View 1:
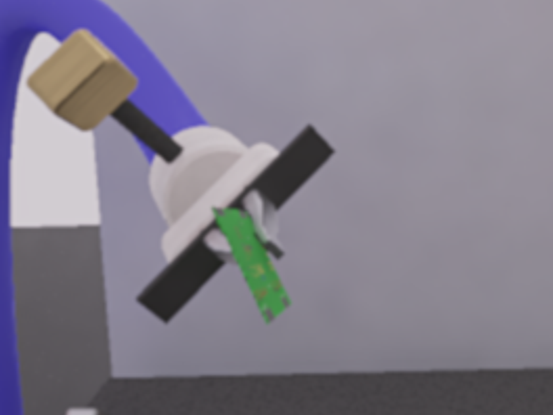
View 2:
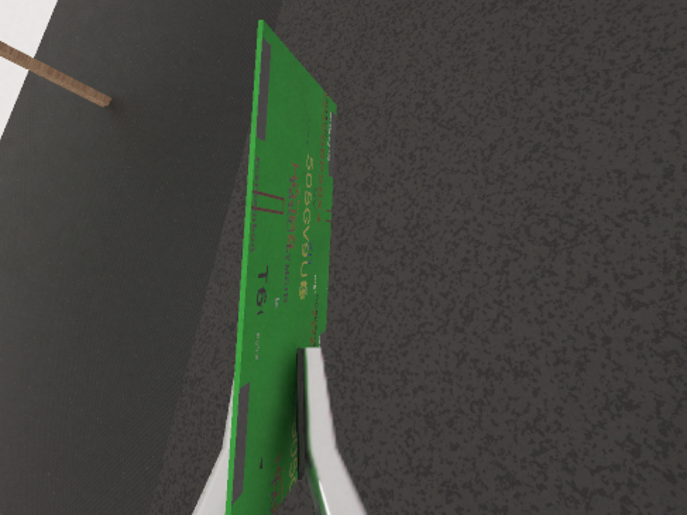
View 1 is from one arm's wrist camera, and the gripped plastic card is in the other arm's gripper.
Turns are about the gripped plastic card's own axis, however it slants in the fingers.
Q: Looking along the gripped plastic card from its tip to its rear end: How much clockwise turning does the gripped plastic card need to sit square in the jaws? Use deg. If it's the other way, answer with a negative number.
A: -19.2
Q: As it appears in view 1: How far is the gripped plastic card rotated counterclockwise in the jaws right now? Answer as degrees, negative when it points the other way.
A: -19.2
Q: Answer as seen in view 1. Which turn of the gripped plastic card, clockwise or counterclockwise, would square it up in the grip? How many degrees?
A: counterclockwise, 19.2°
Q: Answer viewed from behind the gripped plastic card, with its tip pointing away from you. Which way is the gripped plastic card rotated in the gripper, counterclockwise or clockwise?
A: counterclockwise
